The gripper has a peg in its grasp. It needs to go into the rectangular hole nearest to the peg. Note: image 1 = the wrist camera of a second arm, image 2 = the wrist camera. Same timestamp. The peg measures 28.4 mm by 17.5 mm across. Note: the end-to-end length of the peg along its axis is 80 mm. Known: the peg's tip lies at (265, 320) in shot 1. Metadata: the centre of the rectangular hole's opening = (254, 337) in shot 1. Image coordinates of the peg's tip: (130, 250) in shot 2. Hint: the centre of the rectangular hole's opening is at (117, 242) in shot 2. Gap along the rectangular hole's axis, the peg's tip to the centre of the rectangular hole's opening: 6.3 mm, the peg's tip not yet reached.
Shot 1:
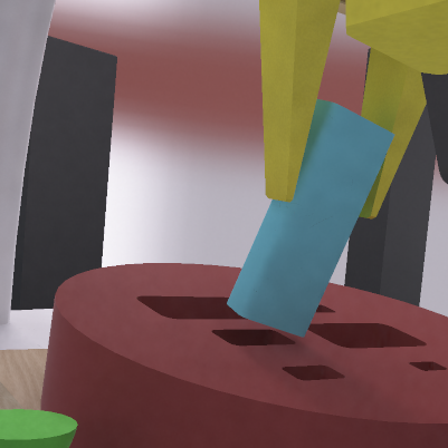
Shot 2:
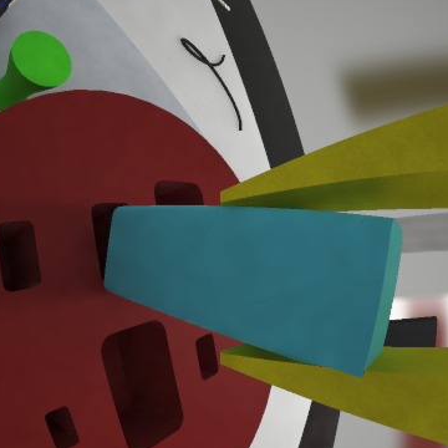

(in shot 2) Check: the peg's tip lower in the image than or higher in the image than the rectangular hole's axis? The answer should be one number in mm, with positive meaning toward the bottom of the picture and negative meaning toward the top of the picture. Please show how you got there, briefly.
Leading end at (130, 250), rectangular hole at (117, 242)
Gap along the axis ≈ 6.3 mm
Pushed straight in, it lands at (119, 253)
Its miss has a component of 11.3 px toward the bottom of the picture
Scale that way ≈ 2.83 px/mm
Offset = 11.3 / 2.83 = 4.0 mm
=> 4.0
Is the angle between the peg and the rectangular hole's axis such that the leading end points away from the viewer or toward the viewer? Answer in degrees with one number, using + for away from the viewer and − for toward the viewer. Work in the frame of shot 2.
5
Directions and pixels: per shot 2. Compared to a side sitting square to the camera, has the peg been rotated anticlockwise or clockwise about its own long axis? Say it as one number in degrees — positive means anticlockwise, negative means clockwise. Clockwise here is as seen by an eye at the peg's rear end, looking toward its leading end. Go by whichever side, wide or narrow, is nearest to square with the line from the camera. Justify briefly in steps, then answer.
Across its leading end, its midline runs from (125, 292) to (136, 209)
Square to the camera, that would run from (123, 292) to (138, 209)
So it's rolled about 3° anticlockwise
=> 3
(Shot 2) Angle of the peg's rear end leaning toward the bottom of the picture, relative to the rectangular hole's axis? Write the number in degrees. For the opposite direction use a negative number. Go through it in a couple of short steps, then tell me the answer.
Leading end at (130, 250)
50 mm back along its center line: (254, 273)
If it were straight, that would be at (259, 221)
The difference has a component of 49.0 px toward the bottom of the picture
At about 4.36 px/mm, that's 49.0 / 4.36 = 11.2 mm
Its rear end leans asin(11.2 / 50) = 13° that way, so its leading end points toward the top of the picture
=> 13
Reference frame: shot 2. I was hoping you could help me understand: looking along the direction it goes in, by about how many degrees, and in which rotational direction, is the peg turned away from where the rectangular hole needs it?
11° clockwise
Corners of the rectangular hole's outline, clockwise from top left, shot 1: (207, 329), (272, 328), (299, 344), (233, 346)
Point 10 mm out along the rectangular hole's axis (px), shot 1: (258, 310)
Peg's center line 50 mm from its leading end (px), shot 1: (321, 194)
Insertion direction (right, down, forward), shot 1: [-0.20, 0.96, 0.20]
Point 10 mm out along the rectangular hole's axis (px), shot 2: (133, 237)
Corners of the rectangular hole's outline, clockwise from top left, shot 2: (90, 203), (131, 202), (143, 278), (102, 286)
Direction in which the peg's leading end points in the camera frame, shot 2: [-0.75, -0.18, 0.64]
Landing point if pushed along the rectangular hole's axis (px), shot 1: (262, 336)
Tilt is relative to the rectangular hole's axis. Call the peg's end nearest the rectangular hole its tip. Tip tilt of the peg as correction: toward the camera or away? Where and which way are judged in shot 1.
As correction, the tip should be tilted 5° away from the camera.
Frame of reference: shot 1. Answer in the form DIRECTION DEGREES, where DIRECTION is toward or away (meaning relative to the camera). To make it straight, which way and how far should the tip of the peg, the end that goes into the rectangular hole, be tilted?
away 5
